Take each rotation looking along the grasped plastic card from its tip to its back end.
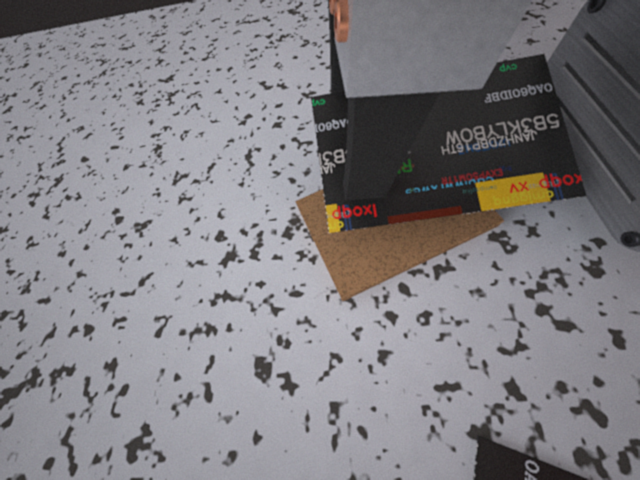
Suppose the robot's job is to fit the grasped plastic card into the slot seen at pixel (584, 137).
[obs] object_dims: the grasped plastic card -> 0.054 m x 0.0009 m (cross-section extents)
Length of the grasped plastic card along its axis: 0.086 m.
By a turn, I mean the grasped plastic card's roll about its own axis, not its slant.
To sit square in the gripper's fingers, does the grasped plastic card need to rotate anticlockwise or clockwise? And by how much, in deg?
17° clockwise
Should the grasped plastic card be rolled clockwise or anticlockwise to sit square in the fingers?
Clockwise
